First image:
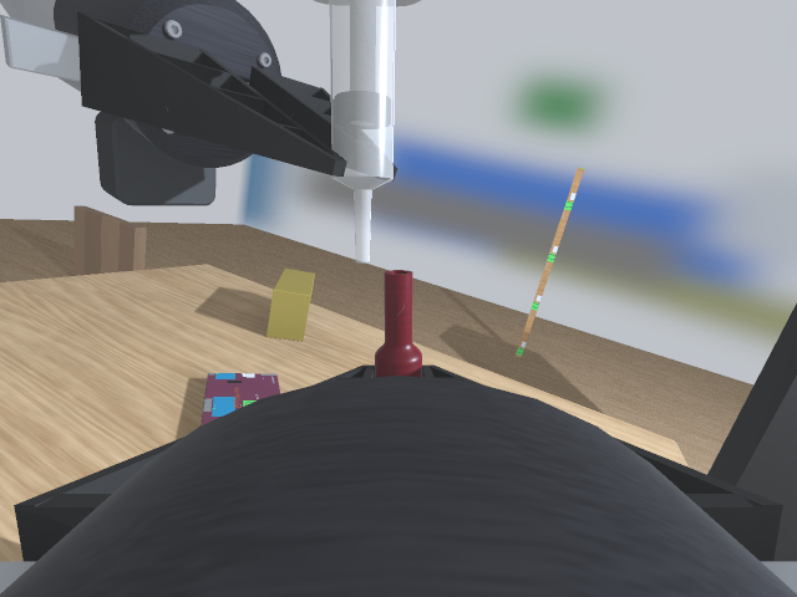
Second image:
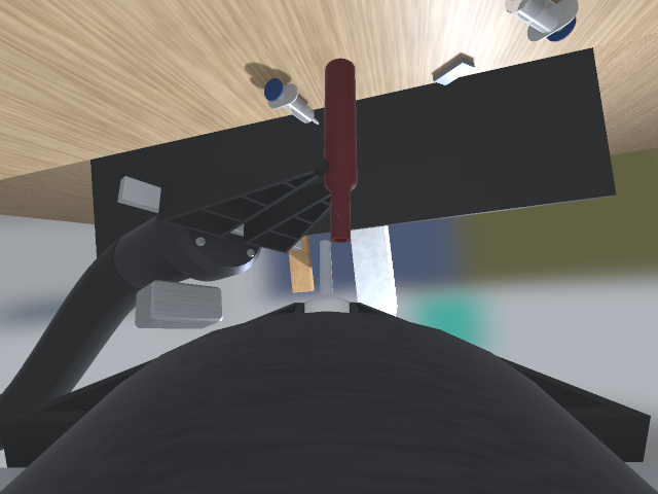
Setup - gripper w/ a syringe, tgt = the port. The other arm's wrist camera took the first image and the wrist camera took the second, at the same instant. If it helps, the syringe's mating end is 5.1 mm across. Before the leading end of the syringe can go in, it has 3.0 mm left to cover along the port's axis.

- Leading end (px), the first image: (362, 262)
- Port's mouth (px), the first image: (398, 272)
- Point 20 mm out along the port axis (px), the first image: (398, 203)
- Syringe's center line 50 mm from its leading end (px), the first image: (362, 77)
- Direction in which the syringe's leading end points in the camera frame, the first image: [-0.02, 0.98, 0.21]
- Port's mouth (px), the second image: (340, 240)
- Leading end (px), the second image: (325, 241)
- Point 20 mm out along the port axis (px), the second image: (340, 287)
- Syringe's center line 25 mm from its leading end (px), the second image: (326, 305)
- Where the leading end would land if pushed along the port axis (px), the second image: (325, 234)
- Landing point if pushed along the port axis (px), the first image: (362, 272)

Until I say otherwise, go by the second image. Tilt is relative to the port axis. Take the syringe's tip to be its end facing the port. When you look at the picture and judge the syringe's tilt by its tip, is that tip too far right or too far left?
The tip is too far left.

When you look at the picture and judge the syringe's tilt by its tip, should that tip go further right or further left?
The tip should go further right.

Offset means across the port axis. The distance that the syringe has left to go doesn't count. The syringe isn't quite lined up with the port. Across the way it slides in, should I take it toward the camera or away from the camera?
away
